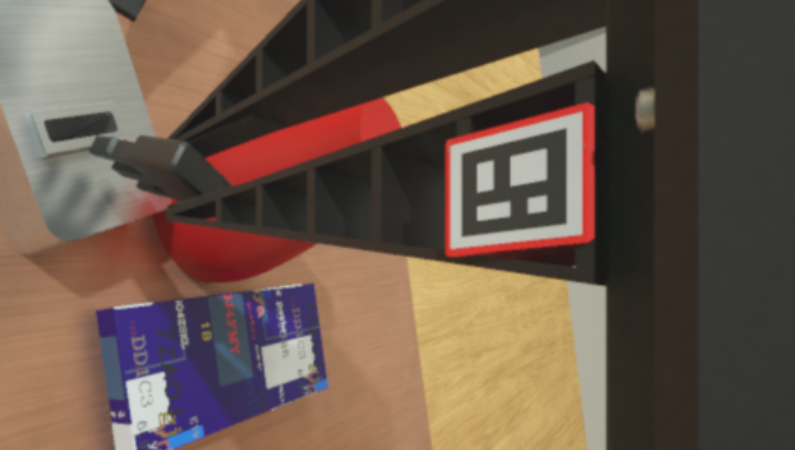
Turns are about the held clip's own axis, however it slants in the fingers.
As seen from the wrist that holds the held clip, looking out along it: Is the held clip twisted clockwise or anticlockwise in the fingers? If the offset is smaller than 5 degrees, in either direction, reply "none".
Clockwise

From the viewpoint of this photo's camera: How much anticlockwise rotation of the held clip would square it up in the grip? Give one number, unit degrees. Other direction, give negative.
18

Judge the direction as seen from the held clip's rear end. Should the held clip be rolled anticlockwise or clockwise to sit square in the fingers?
Anticlockwise

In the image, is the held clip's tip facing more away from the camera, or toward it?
Away

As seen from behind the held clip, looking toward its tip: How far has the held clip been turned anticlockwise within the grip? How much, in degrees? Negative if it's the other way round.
-18
